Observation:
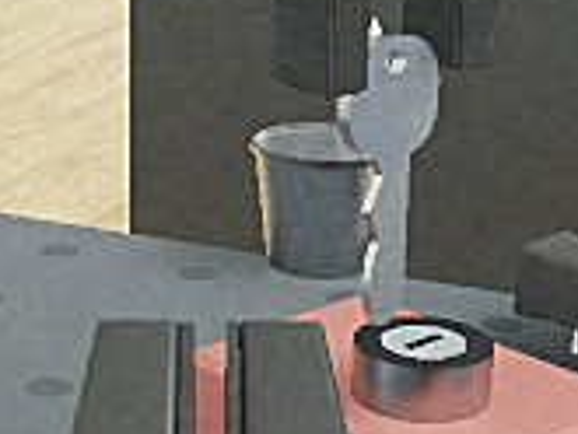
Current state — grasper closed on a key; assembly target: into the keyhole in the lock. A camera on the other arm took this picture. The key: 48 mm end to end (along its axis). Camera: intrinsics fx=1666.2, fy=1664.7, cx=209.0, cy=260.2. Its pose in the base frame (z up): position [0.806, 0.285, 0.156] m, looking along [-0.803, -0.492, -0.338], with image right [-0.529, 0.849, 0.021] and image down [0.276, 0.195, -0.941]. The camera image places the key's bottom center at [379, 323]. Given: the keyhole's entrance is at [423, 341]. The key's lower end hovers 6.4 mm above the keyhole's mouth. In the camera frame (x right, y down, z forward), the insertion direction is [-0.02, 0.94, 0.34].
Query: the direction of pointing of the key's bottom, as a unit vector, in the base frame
[0.05, 0.04, -1.00]
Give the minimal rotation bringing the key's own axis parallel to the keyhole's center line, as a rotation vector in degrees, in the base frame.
[-2, 3, 0]
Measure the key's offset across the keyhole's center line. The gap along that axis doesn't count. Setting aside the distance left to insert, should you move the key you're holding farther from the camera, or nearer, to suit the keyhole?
Farther
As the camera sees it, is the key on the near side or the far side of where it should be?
the near side
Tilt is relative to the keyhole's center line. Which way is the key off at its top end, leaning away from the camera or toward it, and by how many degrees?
Away from the camera, 3.4°
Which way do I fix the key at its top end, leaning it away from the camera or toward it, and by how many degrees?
Toward the camera, 3.4°
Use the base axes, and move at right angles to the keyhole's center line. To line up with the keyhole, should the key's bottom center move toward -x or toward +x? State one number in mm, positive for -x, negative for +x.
11.2
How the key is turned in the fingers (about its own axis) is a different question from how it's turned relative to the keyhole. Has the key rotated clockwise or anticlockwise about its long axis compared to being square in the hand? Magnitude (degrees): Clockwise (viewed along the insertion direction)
Hard to tell from this view: probably between 23.0 degrees clockwise and 9.0 degrees anticlockwise. I'd look again from closer, or from another side.
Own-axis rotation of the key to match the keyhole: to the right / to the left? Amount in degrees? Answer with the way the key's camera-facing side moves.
Unclear from this view: somewhere between 2.0 degrees left and 29.0 degrees right. A closer look or another angle would help.
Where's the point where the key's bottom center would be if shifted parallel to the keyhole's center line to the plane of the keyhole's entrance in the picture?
[377, 358]
